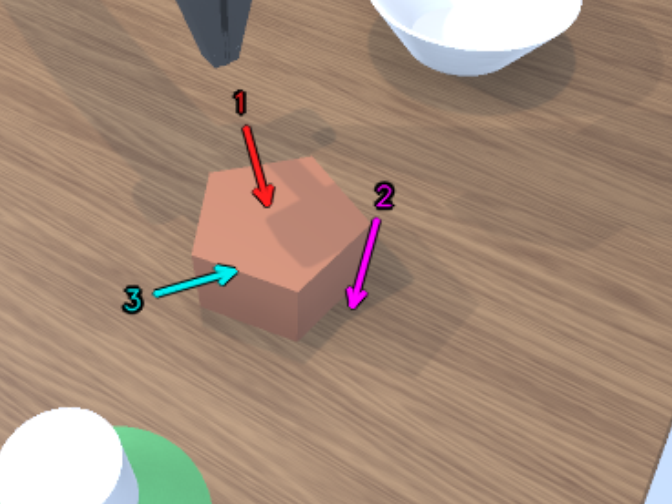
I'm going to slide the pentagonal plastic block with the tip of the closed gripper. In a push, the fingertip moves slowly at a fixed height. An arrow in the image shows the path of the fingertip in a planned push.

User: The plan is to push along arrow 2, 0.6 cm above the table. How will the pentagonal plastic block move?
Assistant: It slides, and turns clockwise by about 35° (seen from above).
